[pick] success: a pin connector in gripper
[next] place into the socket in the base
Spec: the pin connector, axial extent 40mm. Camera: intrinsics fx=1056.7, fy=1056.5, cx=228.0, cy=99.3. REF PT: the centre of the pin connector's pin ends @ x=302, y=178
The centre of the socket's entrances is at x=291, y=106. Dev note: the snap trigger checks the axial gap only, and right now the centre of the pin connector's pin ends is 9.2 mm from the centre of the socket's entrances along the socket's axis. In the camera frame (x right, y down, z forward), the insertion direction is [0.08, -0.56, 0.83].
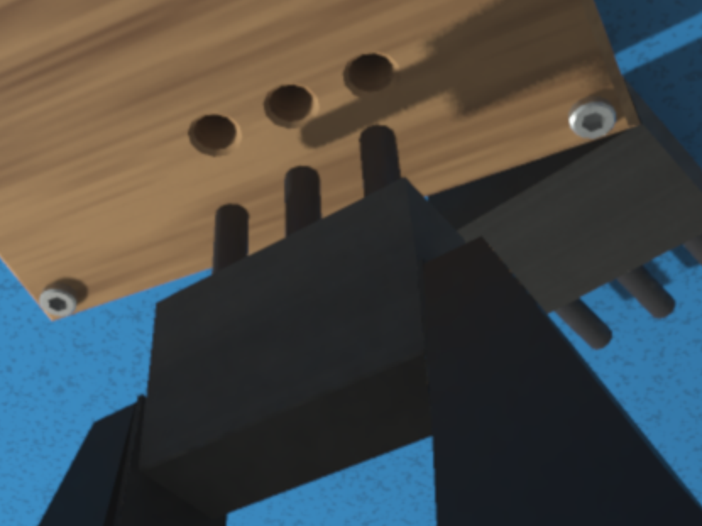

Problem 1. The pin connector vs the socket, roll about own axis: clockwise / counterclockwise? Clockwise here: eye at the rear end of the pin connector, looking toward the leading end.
Counterclockwise
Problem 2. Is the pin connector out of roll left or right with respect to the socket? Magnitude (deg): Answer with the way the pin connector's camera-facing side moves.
11 degrees left
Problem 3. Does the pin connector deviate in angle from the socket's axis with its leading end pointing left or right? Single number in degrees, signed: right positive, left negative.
-3
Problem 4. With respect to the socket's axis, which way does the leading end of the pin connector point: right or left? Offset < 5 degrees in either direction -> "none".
none
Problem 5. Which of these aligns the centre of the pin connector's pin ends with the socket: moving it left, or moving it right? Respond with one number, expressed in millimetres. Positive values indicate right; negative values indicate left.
-1.9
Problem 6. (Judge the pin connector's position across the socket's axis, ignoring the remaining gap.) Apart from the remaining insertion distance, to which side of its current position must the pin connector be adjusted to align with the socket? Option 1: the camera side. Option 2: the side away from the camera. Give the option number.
1
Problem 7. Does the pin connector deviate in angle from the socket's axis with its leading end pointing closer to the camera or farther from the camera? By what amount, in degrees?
6 degrees closer
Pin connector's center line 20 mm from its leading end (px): x=305, y=295
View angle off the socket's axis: 34 degrees
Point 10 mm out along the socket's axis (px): x=288, y=148
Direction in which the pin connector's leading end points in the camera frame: [0.03, -0.64, 0.77]
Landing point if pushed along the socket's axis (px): x=303, y=138
